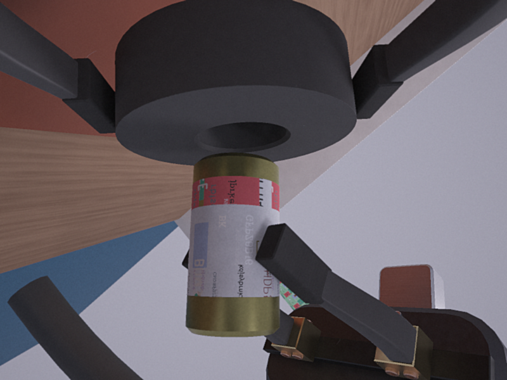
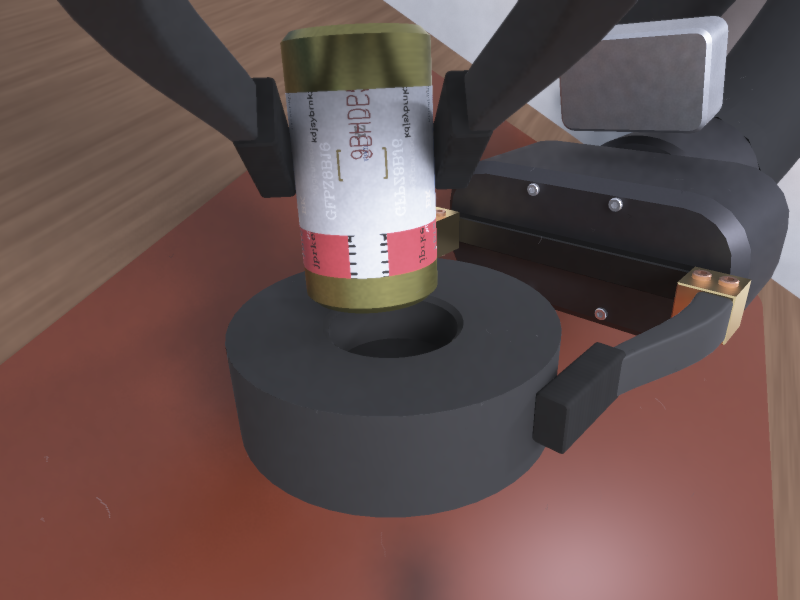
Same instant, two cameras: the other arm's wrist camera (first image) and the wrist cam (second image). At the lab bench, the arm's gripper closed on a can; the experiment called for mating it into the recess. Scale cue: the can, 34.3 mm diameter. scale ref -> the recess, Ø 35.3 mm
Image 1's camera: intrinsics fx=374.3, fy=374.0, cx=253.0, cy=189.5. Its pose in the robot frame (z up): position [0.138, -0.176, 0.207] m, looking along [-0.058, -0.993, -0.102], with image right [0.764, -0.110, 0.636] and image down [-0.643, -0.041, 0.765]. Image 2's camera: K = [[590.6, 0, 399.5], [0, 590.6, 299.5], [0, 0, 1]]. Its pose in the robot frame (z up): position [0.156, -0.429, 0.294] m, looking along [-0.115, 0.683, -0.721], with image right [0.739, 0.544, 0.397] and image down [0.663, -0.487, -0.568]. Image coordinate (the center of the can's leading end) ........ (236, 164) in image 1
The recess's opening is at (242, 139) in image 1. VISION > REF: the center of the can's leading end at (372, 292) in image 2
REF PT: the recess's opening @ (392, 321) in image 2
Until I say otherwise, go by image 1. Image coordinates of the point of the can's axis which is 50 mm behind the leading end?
(233, 293)

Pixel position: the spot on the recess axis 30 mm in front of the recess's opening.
(247, 214)

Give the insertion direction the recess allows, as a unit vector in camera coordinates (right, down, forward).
[-0.07, -0.98, 0.18]

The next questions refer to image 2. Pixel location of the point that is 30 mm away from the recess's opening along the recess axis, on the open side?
(389, 215)

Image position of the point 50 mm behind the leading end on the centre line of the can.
(359, 92)

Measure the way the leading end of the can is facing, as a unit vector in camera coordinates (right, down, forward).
[0.05, 0.94, 0.34]

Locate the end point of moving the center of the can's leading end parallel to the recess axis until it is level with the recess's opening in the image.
(374, 323)

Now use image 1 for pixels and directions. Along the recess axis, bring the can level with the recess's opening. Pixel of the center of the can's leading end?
(235, 142)

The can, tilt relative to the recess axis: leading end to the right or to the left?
right

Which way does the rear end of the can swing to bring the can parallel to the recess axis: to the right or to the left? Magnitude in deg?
right, 5 degrees

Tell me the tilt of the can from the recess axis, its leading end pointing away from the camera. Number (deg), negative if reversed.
4

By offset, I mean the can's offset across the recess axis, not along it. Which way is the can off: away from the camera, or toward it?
away

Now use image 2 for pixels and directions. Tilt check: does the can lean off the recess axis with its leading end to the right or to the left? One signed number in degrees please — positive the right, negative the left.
1
